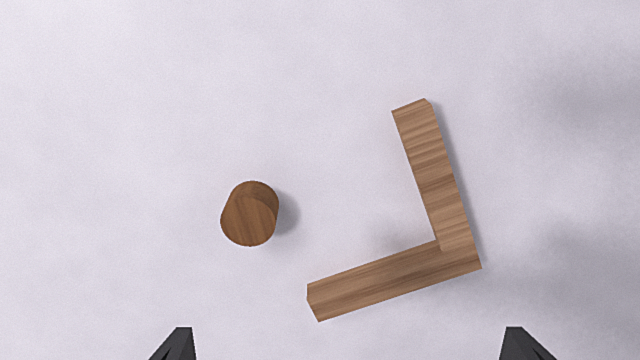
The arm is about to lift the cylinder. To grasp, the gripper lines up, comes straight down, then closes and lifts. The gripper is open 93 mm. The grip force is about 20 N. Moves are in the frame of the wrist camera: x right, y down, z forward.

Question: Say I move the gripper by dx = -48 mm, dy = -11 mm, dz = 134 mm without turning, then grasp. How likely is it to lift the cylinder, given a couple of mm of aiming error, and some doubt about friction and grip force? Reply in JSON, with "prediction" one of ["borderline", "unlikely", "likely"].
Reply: {"prediction": "unlikely"}

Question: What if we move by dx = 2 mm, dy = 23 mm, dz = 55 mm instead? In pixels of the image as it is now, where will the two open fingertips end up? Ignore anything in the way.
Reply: (238, 350) and (452, 349)

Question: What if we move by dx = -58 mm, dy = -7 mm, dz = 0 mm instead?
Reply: (3, 324) and (311, 324)

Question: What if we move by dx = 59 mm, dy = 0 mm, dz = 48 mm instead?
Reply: (370, 301) and (591, 301)
